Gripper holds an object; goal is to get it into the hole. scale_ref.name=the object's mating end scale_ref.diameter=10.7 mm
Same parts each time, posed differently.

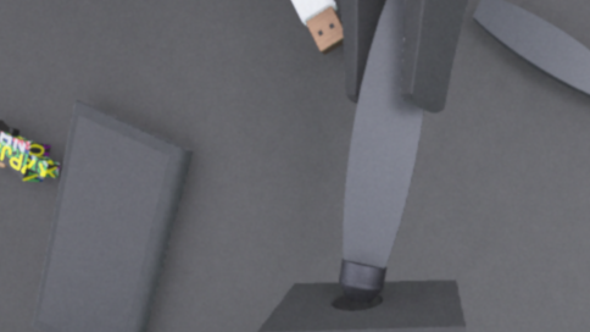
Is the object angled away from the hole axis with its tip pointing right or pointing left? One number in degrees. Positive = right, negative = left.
-15

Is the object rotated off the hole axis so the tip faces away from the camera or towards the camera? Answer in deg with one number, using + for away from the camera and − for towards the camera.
-9

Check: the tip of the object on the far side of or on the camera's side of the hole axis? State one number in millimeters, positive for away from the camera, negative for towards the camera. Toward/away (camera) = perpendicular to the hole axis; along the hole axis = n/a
-1.5

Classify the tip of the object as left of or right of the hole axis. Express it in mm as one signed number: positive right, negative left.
0.4
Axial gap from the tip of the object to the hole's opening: 1.1 mm

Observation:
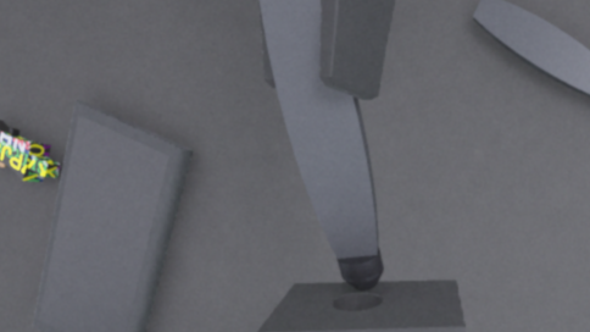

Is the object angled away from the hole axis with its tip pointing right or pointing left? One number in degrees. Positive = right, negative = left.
8

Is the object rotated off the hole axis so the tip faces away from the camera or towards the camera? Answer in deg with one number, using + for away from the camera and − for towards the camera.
13

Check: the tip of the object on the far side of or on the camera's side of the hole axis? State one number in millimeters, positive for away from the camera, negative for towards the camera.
5.8

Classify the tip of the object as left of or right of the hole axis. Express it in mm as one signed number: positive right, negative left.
2.5
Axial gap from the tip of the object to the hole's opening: 2.5 mm

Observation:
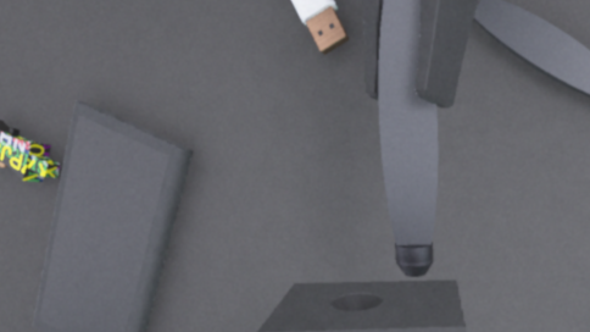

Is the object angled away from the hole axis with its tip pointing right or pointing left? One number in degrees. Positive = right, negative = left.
0

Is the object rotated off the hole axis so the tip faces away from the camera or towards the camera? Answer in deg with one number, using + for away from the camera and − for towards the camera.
0

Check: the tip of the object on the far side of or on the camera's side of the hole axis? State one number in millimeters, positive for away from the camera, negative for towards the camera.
19.6

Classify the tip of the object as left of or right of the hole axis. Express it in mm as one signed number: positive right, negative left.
15.9
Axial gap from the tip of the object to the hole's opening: 0.2 mm

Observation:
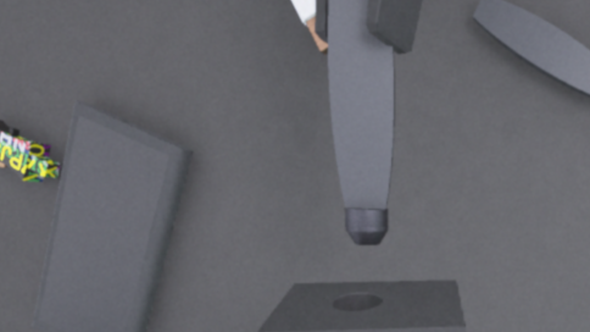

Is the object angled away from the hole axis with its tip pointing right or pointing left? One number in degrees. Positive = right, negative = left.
-3

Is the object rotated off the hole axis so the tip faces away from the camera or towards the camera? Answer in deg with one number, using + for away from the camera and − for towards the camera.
-6

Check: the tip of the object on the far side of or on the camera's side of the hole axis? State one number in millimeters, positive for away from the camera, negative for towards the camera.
9.4

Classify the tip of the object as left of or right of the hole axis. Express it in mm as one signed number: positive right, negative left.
3.8
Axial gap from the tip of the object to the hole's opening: 12.0 mm

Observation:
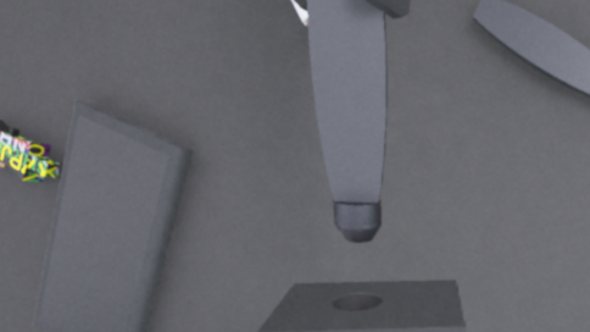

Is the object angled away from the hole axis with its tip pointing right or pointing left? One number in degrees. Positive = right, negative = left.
-2

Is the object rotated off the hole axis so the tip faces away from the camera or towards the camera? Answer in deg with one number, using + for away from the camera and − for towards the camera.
2

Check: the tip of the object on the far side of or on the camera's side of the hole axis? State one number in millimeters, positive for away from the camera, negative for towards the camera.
0.3

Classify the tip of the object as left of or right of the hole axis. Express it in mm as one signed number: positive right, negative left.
1.9
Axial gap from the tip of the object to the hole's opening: 15.5 mm

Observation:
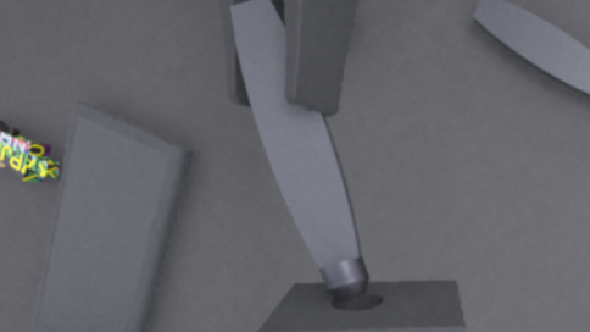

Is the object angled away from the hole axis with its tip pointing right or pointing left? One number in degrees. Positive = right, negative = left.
13

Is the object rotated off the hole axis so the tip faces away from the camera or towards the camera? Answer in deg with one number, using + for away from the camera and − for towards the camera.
-18

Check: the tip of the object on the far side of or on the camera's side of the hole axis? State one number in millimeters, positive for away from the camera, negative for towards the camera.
-1.2

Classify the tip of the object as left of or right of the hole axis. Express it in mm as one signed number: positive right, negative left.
-0.9
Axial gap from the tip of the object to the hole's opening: 1.3 mm
